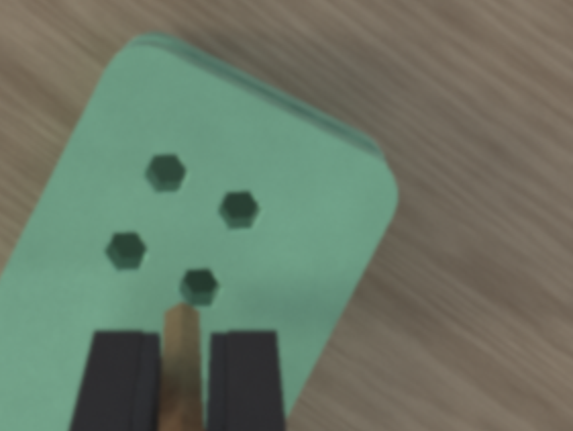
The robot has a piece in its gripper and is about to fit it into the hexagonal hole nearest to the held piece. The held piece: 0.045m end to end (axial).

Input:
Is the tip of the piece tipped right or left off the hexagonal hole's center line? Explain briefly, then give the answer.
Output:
Tip at [182, 321]
30 mm back along its center line: [181, 408]
If it were straight, that would be at [164, 412]
The difference has a component of 16.0 px right
At about 7.01 px/mm, that's 16.0 / 7.01 = 2.3 mm
Its tail end leans asin(2.3 / 30) = 4° that way, so its tip points left
Answer: Left

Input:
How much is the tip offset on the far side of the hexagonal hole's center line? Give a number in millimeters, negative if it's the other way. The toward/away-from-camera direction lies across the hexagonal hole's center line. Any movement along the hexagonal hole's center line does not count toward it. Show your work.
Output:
Tip at [182, 321], hexagonal hole at [199, 288]
Gap along the axis ≈ 6.9 mm
Pushed straight in, it lands at [185, 304]
Its miss has a component of 18.4 px away from the camera
Scale that way ≈ 5.45 px/mm
Offset = 18.4 / 5.45 = 3.4 mm
Answer: 3.4

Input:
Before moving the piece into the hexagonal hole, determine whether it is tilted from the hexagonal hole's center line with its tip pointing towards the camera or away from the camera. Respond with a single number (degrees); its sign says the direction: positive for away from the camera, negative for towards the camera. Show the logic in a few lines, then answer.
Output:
If it were straight, the piece would be seen about 24° from end-on
It's seen about 23° from end-on
Its tail end leans 24 - 23 = 1° towards the camera, so its tip points away from the camera
Answer: 1

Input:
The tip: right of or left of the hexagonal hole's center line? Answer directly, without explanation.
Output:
Left
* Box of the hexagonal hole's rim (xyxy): [178, 269, 220, 307]
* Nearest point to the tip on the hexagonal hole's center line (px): [196, 304]
